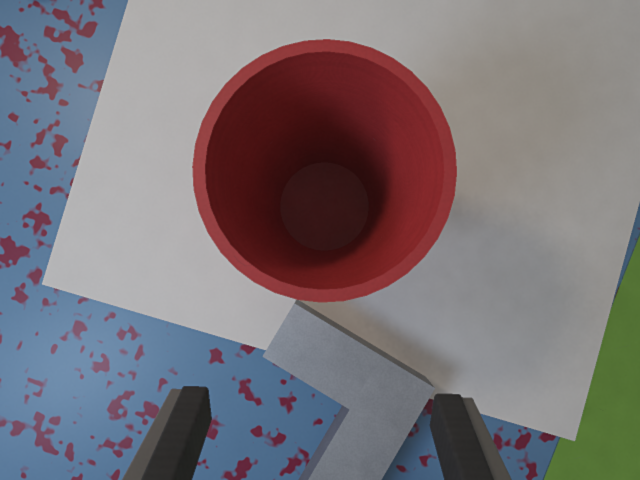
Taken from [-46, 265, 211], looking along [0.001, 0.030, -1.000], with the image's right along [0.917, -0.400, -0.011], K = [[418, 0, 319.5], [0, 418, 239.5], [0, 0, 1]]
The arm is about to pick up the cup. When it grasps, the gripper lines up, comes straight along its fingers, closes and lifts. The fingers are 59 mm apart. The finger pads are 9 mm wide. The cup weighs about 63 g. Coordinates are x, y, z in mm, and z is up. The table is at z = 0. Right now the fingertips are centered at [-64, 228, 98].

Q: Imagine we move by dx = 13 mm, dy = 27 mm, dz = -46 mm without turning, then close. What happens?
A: It slips out as the fingers close.

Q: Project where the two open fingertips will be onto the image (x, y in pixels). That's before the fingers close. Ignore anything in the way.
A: [247, 279] and [402, 283]
